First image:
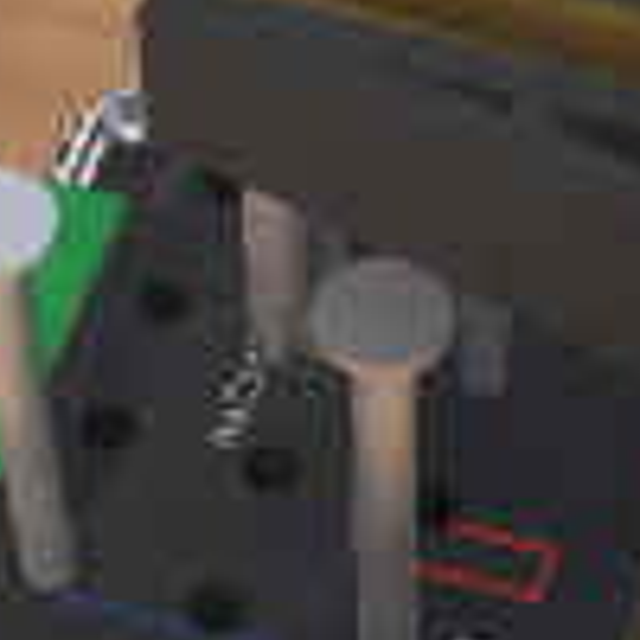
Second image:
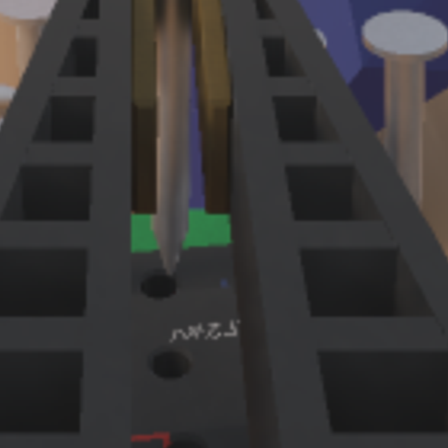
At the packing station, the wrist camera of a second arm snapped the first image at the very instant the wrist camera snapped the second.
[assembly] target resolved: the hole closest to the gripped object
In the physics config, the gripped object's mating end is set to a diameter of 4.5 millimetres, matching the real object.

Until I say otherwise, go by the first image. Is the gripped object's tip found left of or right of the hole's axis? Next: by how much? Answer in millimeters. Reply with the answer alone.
right, 1.1 mm
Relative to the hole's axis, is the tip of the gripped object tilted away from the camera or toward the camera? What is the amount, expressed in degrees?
toward, 2°
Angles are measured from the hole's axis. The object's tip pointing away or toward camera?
toward
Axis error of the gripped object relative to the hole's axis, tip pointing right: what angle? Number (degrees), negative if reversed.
-1
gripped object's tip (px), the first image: (278, 367)
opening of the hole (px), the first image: (271, 464)
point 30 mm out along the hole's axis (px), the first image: (256, 233)
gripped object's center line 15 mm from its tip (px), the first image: (273, 242)
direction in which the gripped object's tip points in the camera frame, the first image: [-0.04, 0.61, 0.79]
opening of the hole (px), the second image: (170, 361)
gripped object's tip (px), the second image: (170, 273)
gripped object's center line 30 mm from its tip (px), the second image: (171, 51)
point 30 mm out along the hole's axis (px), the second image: (162, 149)
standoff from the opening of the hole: 13.5 mm
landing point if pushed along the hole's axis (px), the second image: (173, 367)
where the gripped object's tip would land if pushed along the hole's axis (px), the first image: (284, 465)
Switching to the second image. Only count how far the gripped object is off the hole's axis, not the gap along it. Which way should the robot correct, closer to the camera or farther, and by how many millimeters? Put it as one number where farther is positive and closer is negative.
+1.0 mm
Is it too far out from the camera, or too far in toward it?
Too far in toward the camera, 1.0 mm.
